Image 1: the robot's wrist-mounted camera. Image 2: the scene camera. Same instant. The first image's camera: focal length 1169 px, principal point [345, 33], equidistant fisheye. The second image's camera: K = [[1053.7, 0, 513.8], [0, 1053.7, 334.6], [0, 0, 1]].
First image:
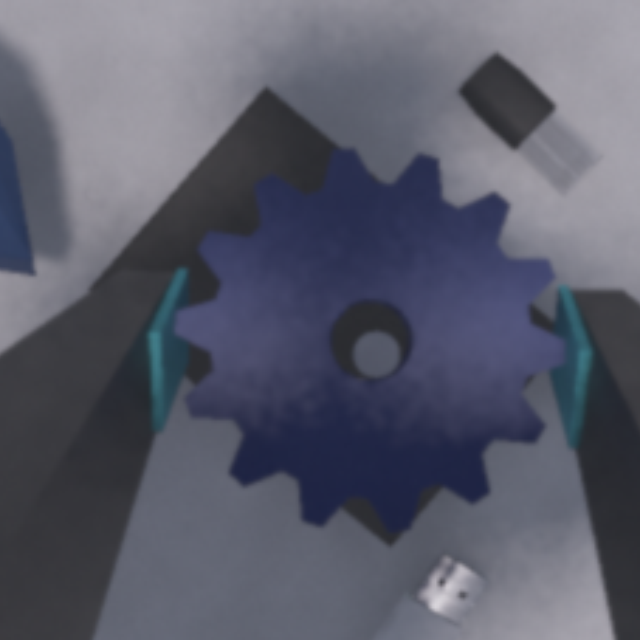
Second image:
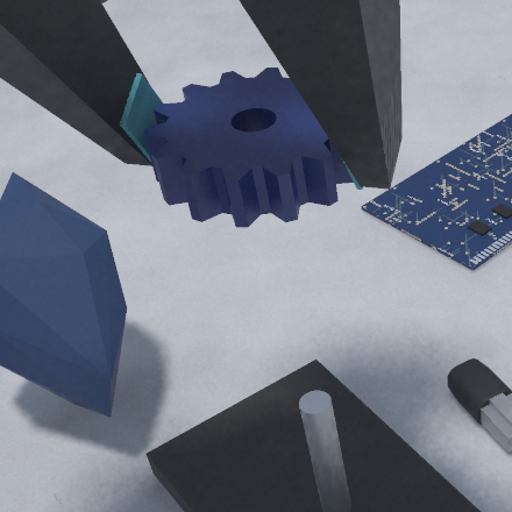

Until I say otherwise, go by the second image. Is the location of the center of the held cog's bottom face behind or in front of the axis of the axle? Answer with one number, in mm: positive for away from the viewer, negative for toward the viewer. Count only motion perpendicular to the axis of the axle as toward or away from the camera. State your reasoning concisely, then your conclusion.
Leading end at [262, 165], axle at [315, 401]
Gap along the axis ≈ 68.5 mm
Pushed straight on, it lands at [310, 395]
Its miss has a component of 7.0 px away from the viewer
Scale that way ≈ 2.81 px/mm
Offset = 7.0 / 2.81 = 2.5 mm
Answer: 2.5
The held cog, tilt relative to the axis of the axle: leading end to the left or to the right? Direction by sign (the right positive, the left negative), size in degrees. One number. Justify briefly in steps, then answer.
Leading end at [262, 165]
10 mm back along its center line: [254, 123]
If it were straight, that would be at [253, 123]
The difference has a component of 0.7 px to the right
At about 5.09 px/mm, that's 0.7 / 5.09 = 0.1 mm
Its tail end leans asin(0.1 / 10) = 1° that way, so its leading end points to the left
Answer: -1
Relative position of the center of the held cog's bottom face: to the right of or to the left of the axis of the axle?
left
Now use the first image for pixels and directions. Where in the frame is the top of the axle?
[376, 354]
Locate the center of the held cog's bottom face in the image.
[369, 340]
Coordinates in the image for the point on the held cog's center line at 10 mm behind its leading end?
[371, 340]
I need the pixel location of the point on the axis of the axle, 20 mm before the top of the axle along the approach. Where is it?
[378, 355]
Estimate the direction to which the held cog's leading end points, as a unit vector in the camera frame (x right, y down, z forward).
[0.00, 0.26, 0.96]
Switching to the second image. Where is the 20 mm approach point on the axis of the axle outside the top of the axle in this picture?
[302, 343]
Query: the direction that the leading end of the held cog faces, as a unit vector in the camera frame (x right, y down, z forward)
[0.00, 0.73, 0.68]
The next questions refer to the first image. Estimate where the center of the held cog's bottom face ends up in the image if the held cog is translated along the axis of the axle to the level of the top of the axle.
[366, 343]
